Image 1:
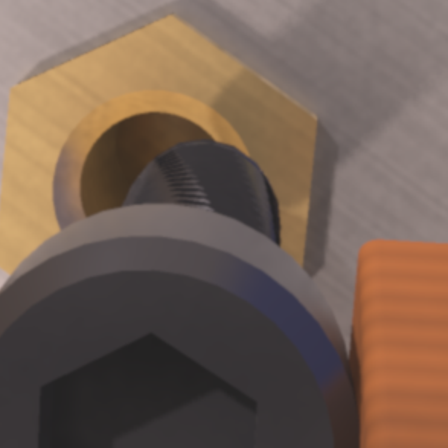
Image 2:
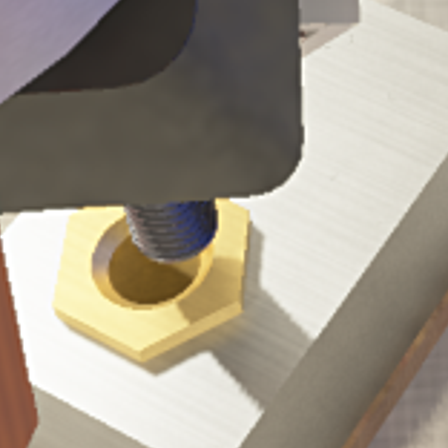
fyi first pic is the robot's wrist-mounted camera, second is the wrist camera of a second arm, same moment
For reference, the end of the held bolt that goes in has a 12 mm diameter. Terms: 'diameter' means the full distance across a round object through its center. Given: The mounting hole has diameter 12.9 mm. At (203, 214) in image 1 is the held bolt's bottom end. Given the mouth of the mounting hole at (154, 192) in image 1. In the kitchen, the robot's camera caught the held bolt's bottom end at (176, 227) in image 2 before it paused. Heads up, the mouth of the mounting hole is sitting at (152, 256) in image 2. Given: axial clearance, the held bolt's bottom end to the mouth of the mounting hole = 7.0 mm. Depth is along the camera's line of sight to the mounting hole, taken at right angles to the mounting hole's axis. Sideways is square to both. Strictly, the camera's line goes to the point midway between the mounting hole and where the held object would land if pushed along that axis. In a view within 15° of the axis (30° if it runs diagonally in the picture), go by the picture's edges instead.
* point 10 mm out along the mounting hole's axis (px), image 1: (142, 214)
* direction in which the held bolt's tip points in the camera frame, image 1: [0.07, -0.07, 1.00]
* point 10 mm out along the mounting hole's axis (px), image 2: (139, 216)
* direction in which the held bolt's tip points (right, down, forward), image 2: [0.00, 0.66, 0.75]
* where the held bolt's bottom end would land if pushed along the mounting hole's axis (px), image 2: (184, 256)
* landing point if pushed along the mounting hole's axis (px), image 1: (208, 198)

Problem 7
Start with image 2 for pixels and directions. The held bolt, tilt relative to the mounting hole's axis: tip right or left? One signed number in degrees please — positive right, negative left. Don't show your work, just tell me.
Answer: 0

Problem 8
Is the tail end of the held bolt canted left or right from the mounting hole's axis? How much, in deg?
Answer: 0°

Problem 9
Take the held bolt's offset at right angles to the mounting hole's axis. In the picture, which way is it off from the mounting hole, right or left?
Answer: right

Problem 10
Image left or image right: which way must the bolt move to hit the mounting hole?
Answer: Image left
